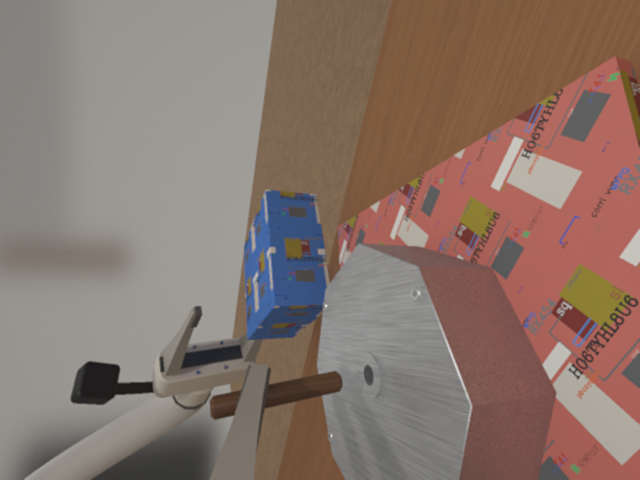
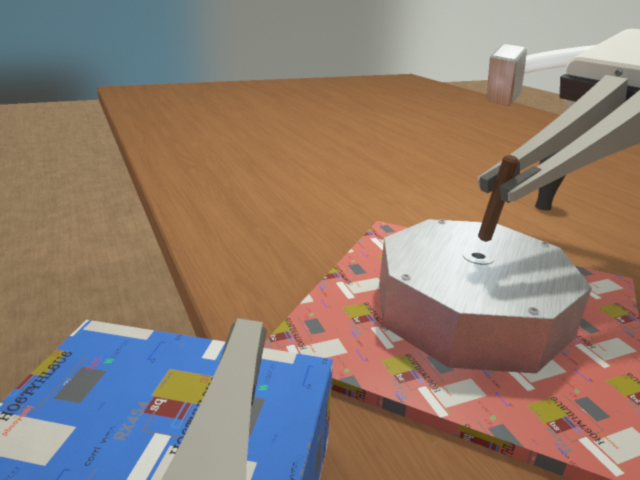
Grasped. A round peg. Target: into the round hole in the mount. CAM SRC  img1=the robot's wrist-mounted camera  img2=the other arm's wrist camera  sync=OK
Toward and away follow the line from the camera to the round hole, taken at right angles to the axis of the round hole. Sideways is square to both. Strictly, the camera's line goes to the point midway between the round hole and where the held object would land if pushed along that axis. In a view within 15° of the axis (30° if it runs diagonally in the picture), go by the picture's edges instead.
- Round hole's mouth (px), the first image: (368, 375)
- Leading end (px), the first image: (340, 380)
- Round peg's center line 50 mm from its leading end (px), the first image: (225, 405)
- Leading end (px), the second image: (484, 239)
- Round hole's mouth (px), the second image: (478, 255)
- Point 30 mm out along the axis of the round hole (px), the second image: (487, 213)
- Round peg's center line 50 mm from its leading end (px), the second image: (508, 166)
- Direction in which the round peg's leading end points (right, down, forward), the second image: [-0.10, 0.83, 0.55]
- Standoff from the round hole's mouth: 13 mm
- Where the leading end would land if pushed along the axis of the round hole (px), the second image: (480, 257)
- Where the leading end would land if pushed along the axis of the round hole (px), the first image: (366, 377)
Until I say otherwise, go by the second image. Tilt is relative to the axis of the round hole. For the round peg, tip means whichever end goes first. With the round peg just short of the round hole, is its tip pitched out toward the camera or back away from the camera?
Back away from the camera
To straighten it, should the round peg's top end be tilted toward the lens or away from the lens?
Away from the lens, 5 degrees.
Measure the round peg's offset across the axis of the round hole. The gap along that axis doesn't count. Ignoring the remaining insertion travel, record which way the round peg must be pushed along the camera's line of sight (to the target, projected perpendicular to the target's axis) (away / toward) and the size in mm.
Away, 2 mm
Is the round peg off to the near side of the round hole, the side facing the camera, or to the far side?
near
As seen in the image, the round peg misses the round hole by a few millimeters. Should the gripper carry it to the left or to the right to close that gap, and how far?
To the left, 1 mm
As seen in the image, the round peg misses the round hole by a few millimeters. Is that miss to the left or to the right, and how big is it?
To the right, 1 mm
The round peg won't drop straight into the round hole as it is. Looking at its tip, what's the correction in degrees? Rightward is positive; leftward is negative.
+6°
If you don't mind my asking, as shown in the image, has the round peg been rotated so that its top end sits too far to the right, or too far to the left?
Its top end sits 6° too far to the right.
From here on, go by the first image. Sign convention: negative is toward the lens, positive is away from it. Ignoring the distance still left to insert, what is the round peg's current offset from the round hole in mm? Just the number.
3
